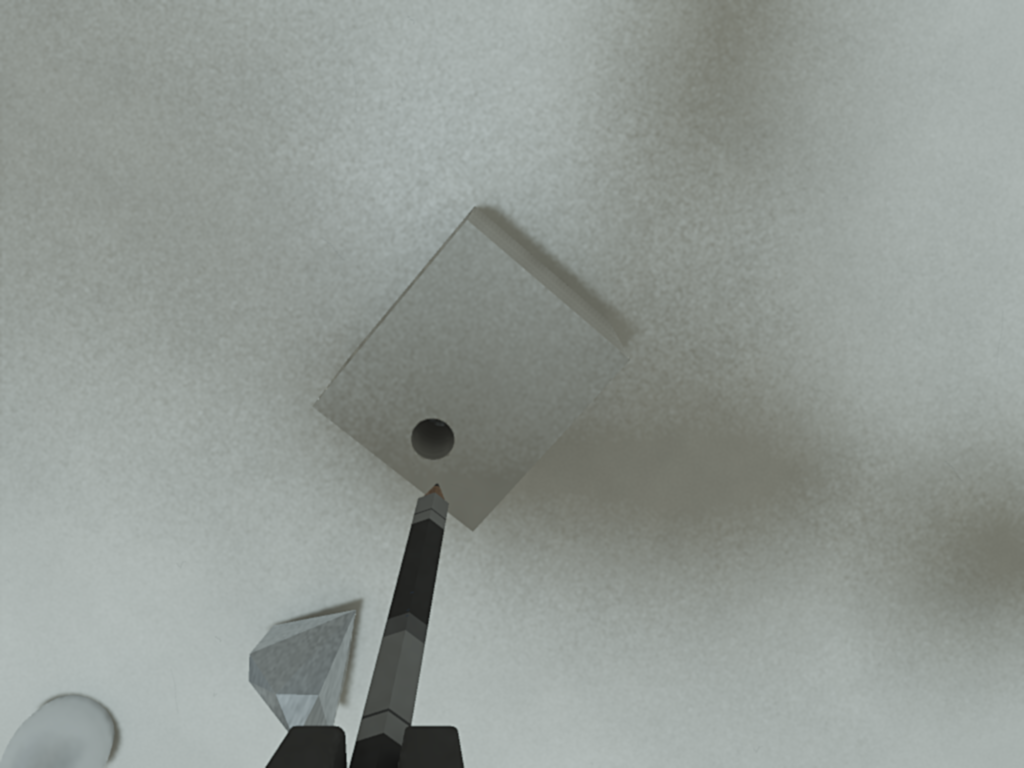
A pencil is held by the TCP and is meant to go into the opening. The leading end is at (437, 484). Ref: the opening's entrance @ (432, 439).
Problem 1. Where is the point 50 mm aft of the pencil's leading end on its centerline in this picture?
(415, 586)

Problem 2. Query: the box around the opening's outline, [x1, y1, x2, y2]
[410, 418, 454, 460]

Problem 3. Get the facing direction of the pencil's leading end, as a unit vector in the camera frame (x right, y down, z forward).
[0.00, -0.26, 0.96]

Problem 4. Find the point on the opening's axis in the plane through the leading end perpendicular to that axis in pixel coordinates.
(430, 446)

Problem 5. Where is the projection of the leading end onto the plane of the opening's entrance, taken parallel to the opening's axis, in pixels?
(438, 477)

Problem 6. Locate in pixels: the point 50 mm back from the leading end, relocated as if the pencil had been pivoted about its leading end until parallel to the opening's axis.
(415, 586)

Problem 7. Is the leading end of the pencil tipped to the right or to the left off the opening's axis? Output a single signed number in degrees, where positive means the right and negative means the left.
0

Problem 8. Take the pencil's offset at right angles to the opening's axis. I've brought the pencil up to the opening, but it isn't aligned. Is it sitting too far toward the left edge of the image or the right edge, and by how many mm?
The right edge, 3 mm

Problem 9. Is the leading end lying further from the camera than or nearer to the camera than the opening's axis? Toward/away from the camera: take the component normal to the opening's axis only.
further
